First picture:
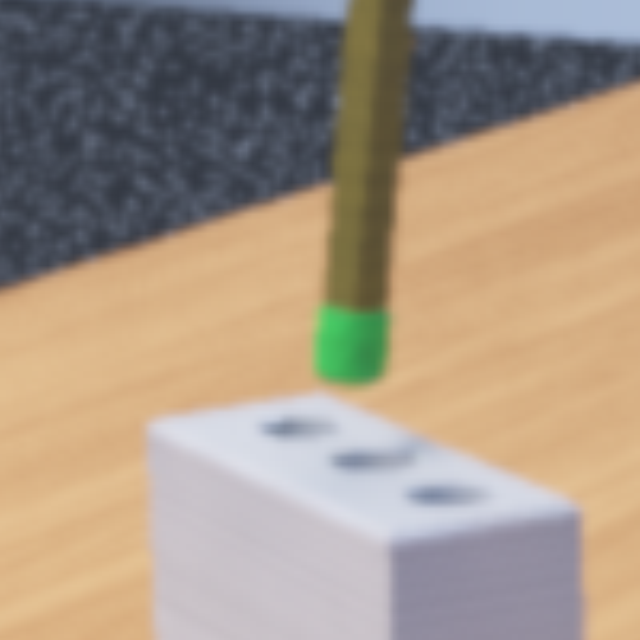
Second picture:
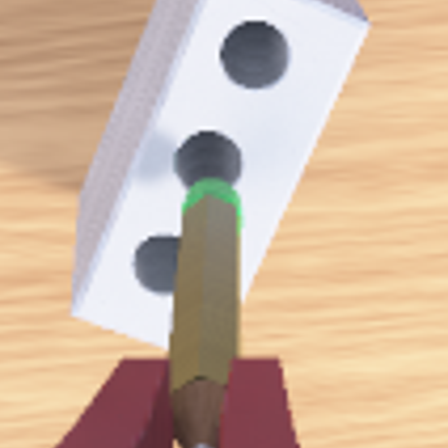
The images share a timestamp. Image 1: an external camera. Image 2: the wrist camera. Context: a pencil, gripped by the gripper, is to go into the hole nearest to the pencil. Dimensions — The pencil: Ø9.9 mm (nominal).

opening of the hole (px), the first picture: (374, 459)
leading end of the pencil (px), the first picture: (349, 378)
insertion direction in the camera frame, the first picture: [0.06, 0.98, 0.21]
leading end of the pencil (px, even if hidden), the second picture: (212, 206)
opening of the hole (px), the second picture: (208, 163)
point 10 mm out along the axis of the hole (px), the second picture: (211, 184)
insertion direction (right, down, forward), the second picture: [-0.11, -0.49, 0.86]
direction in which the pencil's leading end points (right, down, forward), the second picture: [-0.05, -0.41, 0.91]
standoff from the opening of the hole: 10.5 mm
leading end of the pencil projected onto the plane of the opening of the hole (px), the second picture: (209, 184)
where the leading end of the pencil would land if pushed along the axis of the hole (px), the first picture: (351, 455)
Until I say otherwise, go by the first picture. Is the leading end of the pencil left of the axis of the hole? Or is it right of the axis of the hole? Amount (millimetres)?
3.0 mm left
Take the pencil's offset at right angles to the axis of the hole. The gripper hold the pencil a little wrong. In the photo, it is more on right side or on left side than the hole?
Left side
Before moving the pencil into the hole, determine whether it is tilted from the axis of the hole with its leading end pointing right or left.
left
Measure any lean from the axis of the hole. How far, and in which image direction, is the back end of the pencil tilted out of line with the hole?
6.4° to the right
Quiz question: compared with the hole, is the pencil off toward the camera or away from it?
Away from it
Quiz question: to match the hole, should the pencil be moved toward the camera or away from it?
Toward it
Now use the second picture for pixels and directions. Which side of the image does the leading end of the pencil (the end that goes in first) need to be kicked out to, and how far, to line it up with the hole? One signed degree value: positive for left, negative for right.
2.8°
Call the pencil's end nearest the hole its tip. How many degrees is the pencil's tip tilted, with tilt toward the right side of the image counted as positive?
2.8°
